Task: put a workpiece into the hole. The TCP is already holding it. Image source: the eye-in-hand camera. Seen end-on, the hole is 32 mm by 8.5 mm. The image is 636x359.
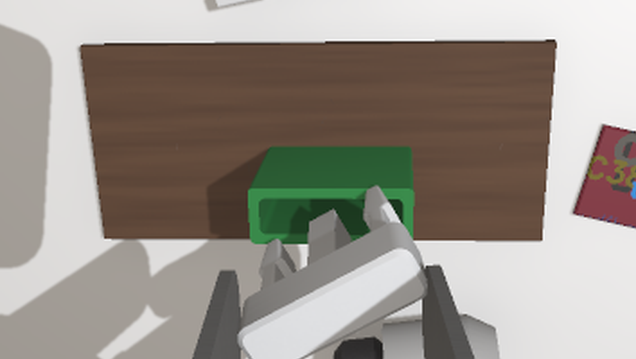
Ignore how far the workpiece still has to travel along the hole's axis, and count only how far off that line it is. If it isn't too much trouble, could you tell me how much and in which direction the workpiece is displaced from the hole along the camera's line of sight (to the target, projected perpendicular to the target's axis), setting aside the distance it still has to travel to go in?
2.5 mm away from the camera

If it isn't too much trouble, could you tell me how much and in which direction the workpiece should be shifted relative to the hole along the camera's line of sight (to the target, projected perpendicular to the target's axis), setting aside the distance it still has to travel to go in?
2.5 mm toward the camera

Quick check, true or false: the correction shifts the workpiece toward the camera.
True

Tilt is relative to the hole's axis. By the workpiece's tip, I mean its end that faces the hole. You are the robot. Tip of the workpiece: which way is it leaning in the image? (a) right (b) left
b

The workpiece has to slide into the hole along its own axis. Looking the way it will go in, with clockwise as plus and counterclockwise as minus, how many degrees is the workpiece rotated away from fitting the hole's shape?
-28°

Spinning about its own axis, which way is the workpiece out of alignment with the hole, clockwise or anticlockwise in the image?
It's out anticlockwise.

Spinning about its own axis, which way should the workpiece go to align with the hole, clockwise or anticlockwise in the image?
It should go clockwise.

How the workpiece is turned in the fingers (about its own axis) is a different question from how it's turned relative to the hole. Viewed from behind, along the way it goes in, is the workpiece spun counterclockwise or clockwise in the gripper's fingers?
counterclockwise

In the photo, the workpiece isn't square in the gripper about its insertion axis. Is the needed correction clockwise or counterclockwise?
Clockwise

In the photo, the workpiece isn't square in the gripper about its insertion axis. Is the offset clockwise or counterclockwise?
Counterclockwise
